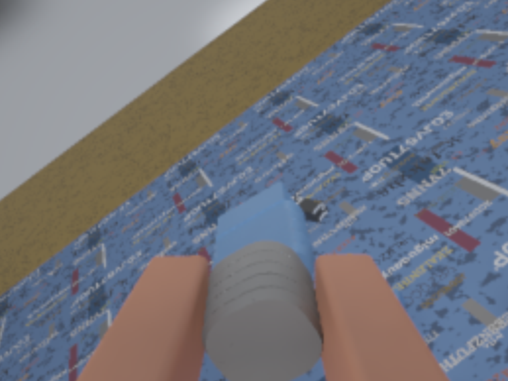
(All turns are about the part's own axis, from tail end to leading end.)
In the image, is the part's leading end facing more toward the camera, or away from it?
away

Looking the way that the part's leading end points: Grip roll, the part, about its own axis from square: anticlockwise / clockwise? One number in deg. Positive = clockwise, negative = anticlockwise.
-31
